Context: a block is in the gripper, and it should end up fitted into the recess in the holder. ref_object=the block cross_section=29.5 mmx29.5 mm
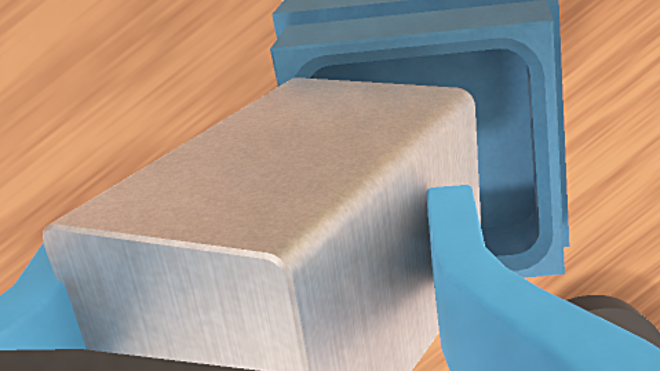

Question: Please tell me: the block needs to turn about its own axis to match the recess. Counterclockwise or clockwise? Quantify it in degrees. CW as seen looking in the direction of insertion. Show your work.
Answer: Across its leading end, its midline runs from (376, 84) to (395, 265)
Matched to the recess, that would run from (372, 84) to (399, 265)
So it's rolled about 3° clockwise
So: counterclockwise, 3 degrees
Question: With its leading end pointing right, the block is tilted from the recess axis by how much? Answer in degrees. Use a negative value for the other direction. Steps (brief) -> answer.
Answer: Leading end at (386, 180)
30 mm back along its center line: (284, 275)
If it were straight, that would be at (366, 274)
The difference has a component of 83.4 px left
At about 8.34 px/mm, that's 83.4 / 8.34 = 10.0 mm
Its back end leans asin(10.0 / 30) = 19° that way, so its leading end points right
So: 19
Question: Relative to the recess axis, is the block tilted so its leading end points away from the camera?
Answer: no
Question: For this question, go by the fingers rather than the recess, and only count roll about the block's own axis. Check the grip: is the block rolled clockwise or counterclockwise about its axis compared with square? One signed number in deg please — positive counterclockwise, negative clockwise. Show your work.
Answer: Across its leading end, its midline runs from (376, 84) to (395, 265)
Square in the fingers, that would run from (376, 84) to (395, 265)
So it's rolled about 0°
So: 0
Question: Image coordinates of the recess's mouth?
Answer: (427, 170)
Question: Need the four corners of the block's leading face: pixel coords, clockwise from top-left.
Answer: (287, 79), (472, 90), (481, 276), (315, 254)
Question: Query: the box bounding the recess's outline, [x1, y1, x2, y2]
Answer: [298, 49, 542, 275]
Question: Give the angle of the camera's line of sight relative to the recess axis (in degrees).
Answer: 21 degrees
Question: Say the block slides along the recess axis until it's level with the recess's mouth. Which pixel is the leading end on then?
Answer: (389, 166)
